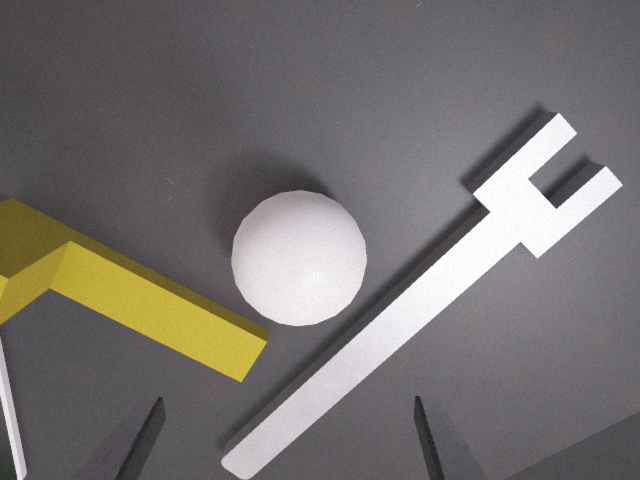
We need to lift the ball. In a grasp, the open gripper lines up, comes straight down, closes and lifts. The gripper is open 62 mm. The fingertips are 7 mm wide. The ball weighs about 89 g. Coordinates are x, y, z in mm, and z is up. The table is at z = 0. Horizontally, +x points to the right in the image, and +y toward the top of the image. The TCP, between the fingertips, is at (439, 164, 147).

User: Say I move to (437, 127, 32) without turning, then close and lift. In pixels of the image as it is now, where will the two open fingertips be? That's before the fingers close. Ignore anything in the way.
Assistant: (245, 315) and (364, 314)

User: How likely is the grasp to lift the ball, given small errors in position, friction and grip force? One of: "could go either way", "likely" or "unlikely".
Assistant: unlikely

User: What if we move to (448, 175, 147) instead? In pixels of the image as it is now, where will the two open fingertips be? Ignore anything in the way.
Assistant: (198, 372) and (455, 371)

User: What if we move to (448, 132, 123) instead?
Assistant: (228, 439) and (420, 438)

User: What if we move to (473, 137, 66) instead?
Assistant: (310, 333) and (452, 332)

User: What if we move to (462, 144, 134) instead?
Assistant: (267, 435) and (481, 434)

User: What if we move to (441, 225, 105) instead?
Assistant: (196, 141) and (409, 138)

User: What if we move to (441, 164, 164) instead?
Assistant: (150, 460) and (440, 459)
